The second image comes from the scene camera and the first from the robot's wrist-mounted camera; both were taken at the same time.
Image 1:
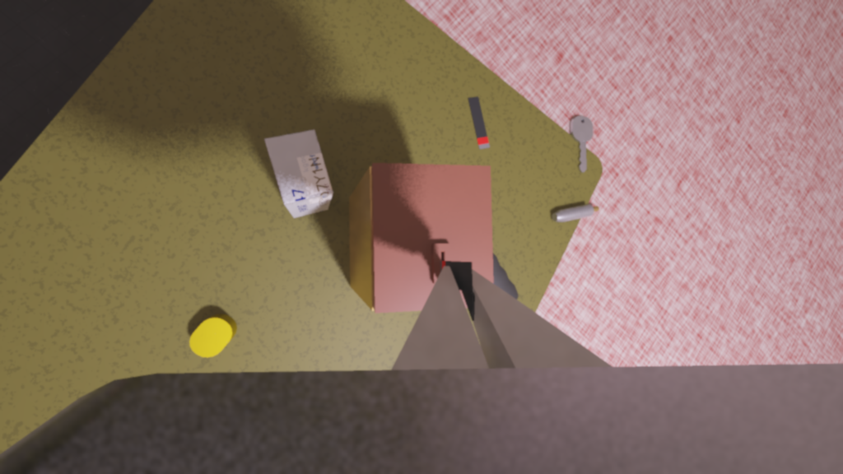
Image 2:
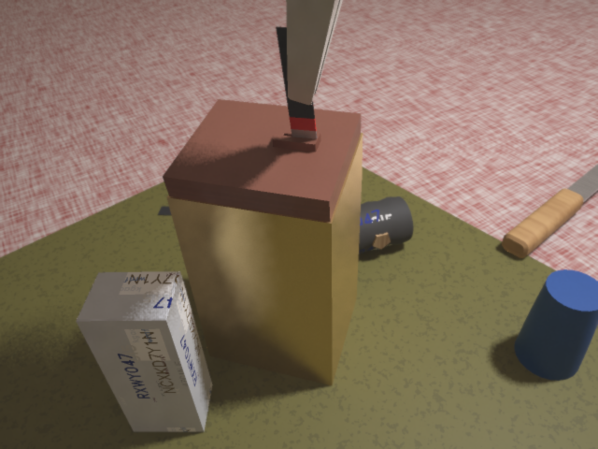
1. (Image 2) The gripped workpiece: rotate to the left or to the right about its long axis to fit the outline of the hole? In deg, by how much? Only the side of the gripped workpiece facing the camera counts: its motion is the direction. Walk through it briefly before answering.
Across its leading end, its midline runs from [292, 136] to [316, 138]
Matched to the hole, that would run from [292, 136] to [316, 138]
So it's rolled about 0°
=> 0°
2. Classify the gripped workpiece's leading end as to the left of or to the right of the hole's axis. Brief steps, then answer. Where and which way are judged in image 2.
Leading end at [304, 137], hole at [296, 135]
Gap along the axis ≈ 0.3 mm
Pushed straight in, it lands at [304, 137]
Its miss has a component of 8.0 px to the right
Scale that way ≈ 2.37 px/mm
Offset = 8.0 / 2.37 = 3.4 mm
=> right
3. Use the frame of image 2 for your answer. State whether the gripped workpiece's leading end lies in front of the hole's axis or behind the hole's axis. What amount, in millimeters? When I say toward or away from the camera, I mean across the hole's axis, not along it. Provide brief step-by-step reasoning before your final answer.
Image 2: leading end at [304, 137], hole at [296, 135]
Image 1: leading end at [441, 272], hole at [443, 263]
Let g be the gap along the axis, d the offset away from image 2's camera, and s the offset to the right in image 2
s ≈ 3.4 mm
In image 2 it looks -1.1 mm out along the axis: 0.81 g + 0.58 d - 0.01 s = -1.1
In image 1 it looks -0.2 mm out along the axis: 0.26 g + 0.83 d + 0.49 s = -0.2
Solving: g = 0.4 mm, d = -2.4 mm
=> in front, 2.4 mm
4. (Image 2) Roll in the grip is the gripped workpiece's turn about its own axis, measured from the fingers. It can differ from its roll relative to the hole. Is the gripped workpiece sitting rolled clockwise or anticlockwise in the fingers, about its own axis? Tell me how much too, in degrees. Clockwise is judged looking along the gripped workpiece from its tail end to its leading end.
anticlockwise, 1°
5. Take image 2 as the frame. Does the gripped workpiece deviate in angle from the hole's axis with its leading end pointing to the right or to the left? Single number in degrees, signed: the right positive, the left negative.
2
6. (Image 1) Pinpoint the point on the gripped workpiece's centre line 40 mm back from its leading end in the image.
[465, 276]
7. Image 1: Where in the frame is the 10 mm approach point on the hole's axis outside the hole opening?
[448, 264]
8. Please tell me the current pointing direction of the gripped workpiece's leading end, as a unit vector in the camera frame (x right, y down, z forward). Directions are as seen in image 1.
[-0.15, 0.06, 0.99]
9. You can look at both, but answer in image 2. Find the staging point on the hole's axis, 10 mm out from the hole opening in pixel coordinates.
[294, 115]
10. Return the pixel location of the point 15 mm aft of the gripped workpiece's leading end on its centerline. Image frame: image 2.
[300, 107]
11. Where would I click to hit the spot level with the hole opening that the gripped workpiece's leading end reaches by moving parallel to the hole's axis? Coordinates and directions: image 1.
[441, 272]
